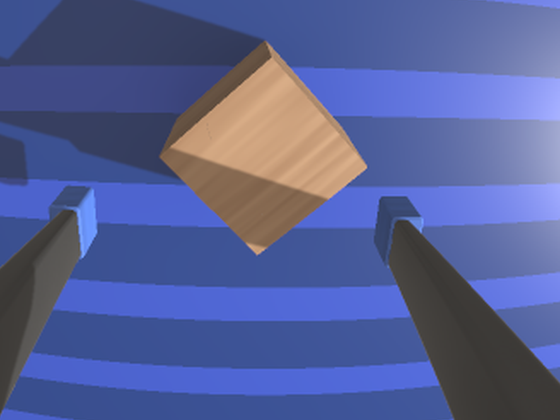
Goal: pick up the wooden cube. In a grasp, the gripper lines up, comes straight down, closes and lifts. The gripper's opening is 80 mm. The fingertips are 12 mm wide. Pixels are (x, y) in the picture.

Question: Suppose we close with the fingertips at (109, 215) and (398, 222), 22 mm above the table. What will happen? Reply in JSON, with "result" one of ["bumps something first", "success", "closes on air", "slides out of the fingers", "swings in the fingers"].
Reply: {"result": "slides out of the fingers"}
